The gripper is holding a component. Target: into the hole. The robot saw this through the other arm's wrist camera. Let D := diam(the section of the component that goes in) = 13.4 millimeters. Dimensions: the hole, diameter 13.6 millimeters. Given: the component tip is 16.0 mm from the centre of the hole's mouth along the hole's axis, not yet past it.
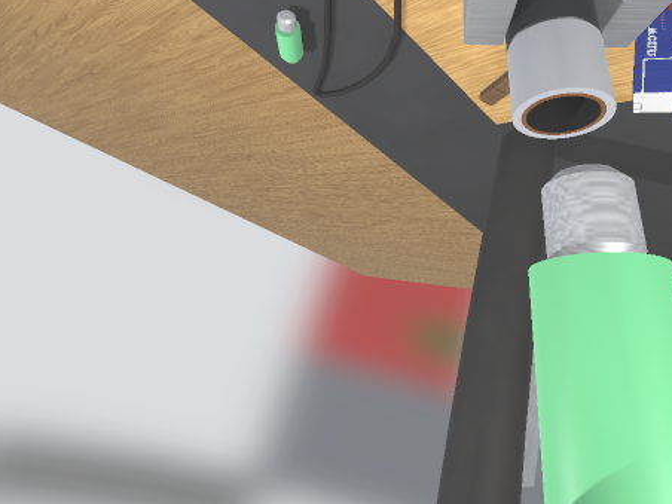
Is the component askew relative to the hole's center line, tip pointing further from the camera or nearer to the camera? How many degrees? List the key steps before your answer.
If it were straight, the component would be seen about 69° from end-on
It's seen about 67° from end-on
Its back end leans 69 - 67 = 2° nearer to the camera, so its tip points further from the camera
Answer: Further, 2°

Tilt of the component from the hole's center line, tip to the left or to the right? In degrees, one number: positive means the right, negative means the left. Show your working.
Tip at [584, 177]
30 mm back along its center line: [615, 400]
If it were straight, that would be at [619, 400]
The difference has a component of 4.3 px to the left
At about 8.63 px/mm, that's 4.3 / 8.63 = 0.5 mm
Its back end leans asin(0.5 / 30) = 1° that way, so its tip points to the right
Answer: 1

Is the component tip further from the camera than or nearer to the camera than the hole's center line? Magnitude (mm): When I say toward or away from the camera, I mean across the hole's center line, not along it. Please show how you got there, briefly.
Tip at [584, 177], hole at [563, 115]
Gap along the axis ≈ 16.0 mm
Pushed straight in, it lands at [571, 89]
Its miss has a component of 24.4 px nearer to the camera
Scale that way ≈ 2.87 px/mm
Offset = 24.4 / 2.87 = 8.5 mm
Answer: Nearer, 8.5 mm

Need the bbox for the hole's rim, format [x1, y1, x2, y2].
[526, 95, 601, 132]

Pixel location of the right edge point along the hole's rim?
[601, 109]

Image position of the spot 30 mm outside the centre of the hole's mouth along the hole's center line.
[586, 280]

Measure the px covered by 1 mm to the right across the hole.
5.6

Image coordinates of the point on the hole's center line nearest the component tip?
[574, 196]

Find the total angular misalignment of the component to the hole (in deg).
2°
